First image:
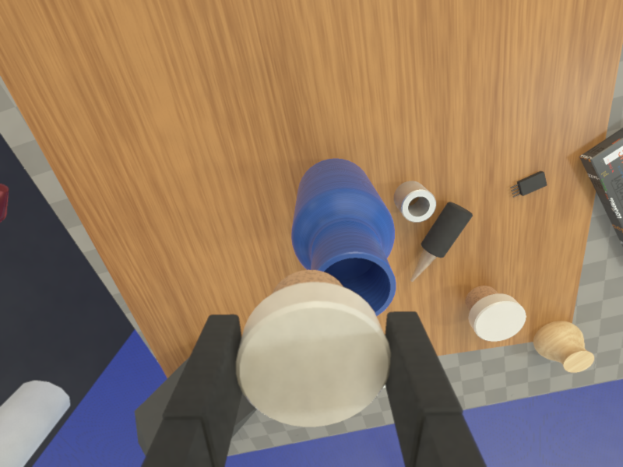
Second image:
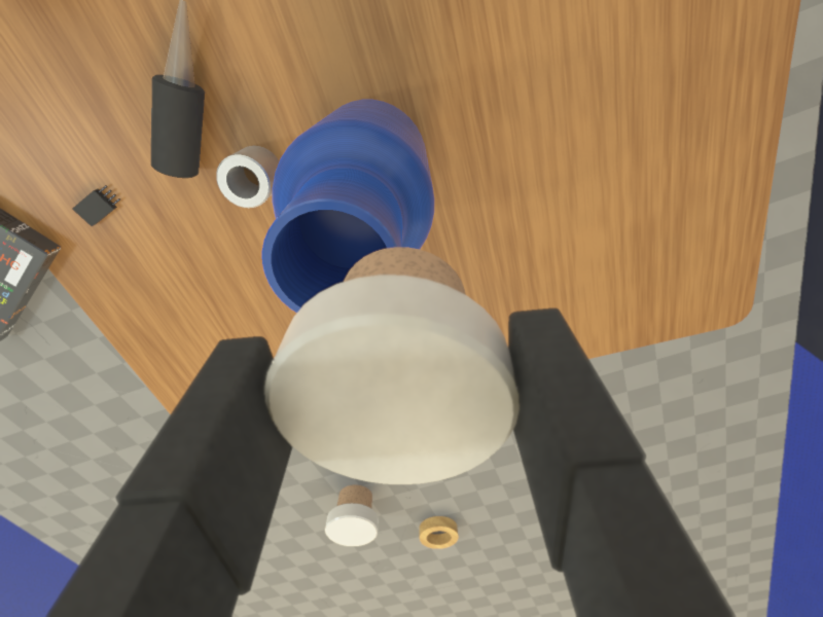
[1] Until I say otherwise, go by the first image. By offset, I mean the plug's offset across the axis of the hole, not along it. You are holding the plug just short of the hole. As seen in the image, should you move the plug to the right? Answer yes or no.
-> Yes
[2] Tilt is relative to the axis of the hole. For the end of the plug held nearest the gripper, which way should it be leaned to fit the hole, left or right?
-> left
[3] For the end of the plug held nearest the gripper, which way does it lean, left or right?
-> right
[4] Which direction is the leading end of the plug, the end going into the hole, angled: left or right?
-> left
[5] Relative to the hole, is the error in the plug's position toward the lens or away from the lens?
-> Toward the lens
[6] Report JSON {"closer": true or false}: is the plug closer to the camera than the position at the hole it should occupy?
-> {"closer": true}
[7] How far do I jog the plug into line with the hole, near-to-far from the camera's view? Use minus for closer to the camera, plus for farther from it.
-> +4.9 mm
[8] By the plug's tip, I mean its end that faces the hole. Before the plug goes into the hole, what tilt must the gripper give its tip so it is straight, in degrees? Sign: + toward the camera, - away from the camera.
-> +4.9°
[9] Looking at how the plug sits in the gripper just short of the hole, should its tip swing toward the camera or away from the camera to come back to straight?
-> Its tip should swing 4.9° toward the camera.
